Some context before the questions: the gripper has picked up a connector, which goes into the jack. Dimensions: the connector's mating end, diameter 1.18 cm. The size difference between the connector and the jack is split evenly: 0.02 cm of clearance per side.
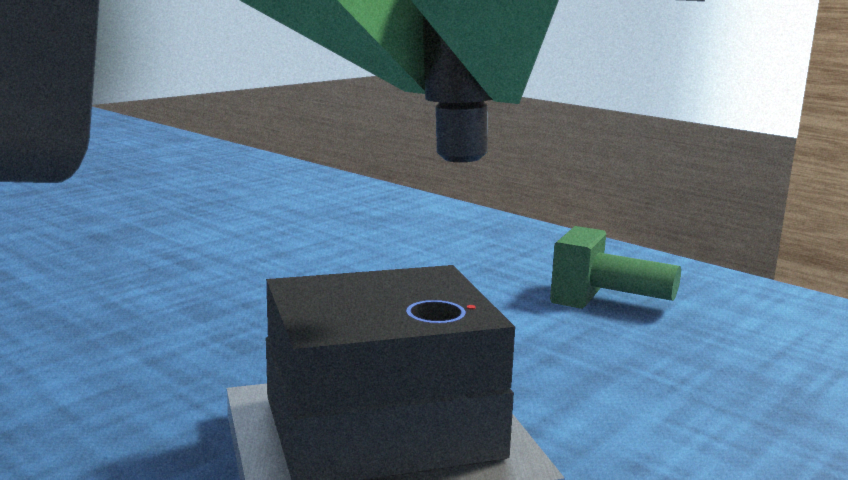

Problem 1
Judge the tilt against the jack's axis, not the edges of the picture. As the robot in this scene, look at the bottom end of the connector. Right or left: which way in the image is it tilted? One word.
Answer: right
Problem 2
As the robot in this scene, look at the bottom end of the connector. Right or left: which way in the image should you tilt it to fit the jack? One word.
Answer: left
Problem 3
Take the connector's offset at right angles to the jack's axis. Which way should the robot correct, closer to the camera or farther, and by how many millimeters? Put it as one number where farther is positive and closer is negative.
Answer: -4.2 mm
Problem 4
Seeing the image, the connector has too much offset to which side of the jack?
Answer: The right
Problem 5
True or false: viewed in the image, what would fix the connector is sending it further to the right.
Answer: False
